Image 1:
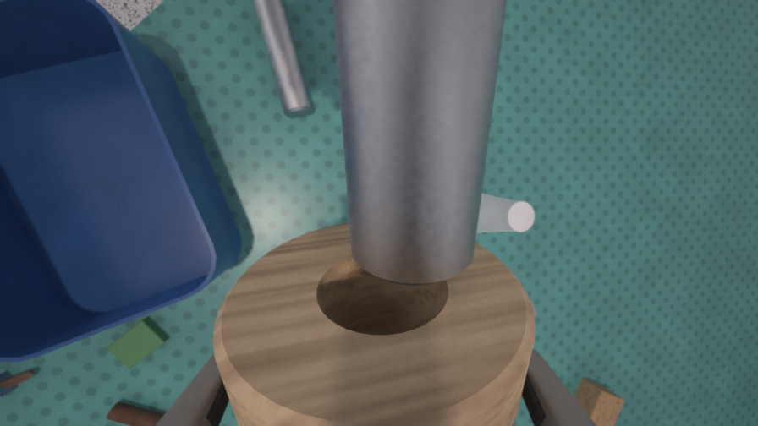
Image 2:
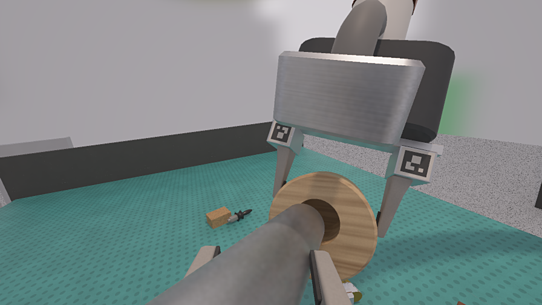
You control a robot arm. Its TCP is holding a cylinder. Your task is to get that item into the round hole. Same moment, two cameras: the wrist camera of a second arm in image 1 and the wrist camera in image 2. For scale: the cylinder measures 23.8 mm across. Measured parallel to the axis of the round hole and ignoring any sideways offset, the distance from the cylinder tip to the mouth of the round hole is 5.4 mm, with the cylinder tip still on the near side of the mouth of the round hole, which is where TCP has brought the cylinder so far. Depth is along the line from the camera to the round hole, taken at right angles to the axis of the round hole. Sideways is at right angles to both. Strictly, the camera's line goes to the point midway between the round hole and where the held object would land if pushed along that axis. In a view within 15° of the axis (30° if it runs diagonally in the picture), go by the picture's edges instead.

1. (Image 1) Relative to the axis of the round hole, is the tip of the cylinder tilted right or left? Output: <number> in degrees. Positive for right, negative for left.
-0.5
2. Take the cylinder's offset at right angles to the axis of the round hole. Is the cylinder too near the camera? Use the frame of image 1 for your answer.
No
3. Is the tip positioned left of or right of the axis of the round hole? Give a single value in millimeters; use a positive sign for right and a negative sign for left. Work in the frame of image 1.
6
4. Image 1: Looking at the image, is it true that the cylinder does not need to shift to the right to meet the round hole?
Yes
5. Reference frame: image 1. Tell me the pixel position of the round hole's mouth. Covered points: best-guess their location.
(382, 284)
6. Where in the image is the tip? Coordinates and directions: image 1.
(410, 254)
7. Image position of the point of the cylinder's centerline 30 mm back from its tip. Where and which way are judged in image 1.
(415, 92)
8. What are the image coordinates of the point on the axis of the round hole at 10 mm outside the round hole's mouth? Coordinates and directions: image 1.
(380, 240)
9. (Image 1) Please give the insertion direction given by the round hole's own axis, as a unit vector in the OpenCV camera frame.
[0.03, 0.92, 0.39]
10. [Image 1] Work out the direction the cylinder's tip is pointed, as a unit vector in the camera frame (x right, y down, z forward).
[0.02, 0.91, 0.41]
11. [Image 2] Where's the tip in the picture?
(302, 224)
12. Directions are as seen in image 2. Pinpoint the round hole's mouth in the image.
(315, 222)
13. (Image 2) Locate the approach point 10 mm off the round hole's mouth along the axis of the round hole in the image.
(313, 227)
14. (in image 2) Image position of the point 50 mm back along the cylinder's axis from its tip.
(271, 265)
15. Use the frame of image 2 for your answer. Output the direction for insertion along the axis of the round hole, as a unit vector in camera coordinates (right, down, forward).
[0.34, 0.05, 0.94]
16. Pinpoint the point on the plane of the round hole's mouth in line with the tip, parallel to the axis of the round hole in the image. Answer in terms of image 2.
(304, 222)
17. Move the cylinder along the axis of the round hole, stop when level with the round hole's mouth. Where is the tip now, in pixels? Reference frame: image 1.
(410, 276)
